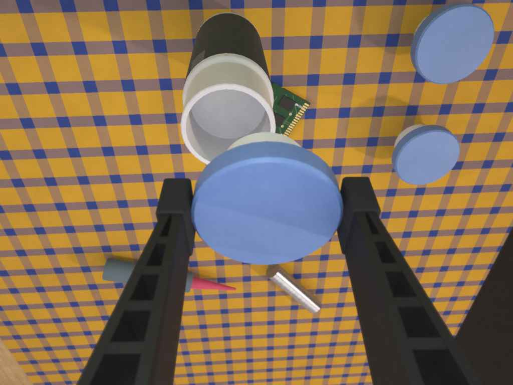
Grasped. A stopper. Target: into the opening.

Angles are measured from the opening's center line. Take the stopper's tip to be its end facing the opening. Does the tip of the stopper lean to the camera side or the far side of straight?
It leans to the camera side, by 5°.
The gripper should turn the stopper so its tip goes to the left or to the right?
So the tip goes to the left.
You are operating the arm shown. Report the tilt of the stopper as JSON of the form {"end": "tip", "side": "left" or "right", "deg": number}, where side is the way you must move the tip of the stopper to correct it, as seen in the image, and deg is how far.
{"end": "tip", "side": "left", "deg": 3}
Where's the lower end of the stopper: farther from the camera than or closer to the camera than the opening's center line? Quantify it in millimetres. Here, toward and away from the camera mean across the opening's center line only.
3 mm farther
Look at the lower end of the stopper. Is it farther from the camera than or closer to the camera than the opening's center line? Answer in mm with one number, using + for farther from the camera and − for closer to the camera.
3
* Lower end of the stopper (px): (264, 168)
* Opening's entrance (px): (228, 129)
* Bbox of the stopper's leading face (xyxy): [221, 132, 308, 200]
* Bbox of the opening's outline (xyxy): [185, 89, 270, 165]
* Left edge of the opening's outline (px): (186, 132)
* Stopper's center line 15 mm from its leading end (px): (266, 197)
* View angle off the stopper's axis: 39°
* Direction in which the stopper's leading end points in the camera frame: [-0.02, -0.67, 0.74]
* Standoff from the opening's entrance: 26 mm
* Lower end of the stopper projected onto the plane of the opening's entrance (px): (259, 134)
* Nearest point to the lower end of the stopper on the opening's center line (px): (228, 164)
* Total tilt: 6°
